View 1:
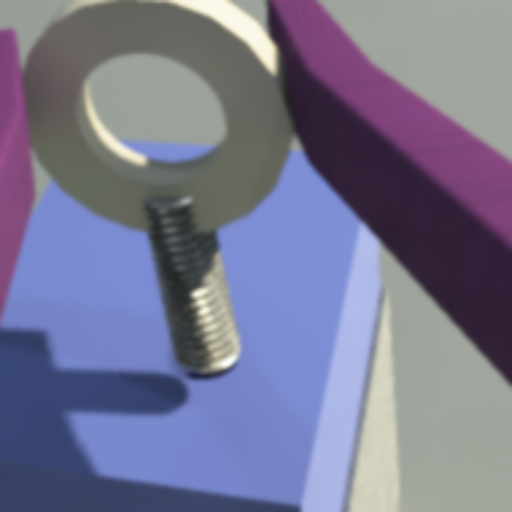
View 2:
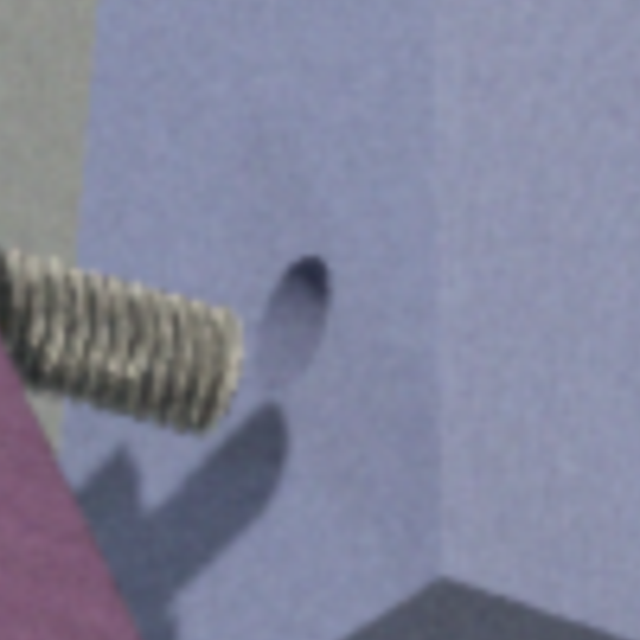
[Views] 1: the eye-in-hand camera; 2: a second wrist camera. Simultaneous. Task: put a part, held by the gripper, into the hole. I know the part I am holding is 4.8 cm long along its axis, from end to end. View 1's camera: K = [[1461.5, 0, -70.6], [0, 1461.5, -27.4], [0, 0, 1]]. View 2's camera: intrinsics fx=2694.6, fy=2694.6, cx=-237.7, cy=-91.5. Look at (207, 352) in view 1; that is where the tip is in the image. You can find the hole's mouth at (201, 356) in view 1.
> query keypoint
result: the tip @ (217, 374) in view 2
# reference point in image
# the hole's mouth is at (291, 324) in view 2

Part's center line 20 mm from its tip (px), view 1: (176, 209)
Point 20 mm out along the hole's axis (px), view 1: (188, 219)
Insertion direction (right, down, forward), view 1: [0.15, 0.92, 0.38]
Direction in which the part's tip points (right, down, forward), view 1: [0.24, 0.90, 0.36]
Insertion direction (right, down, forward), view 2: [0.91, 0.35, 0.21]
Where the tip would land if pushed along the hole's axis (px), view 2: (313, 408)
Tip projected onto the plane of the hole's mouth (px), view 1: (211, 396)
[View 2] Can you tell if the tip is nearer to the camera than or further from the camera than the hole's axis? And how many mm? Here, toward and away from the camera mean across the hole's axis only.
Nearer, 6.2 mm
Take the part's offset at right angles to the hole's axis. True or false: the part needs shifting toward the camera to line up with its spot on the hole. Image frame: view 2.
False
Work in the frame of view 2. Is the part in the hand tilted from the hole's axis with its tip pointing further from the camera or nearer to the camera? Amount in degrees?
Nearer, 3 deg
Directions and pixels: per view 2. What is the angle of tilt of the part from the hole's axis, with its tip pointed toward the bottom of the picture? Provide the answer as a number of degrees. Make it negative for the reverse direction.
-4
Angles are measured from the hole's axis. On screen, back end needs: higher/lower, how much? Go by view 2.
Higher, 4°
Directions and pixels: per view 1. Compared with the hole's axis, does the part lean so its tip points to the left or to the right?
Right
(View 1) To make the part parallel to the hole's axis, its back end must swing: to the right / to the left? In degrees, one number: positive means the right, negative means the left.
6
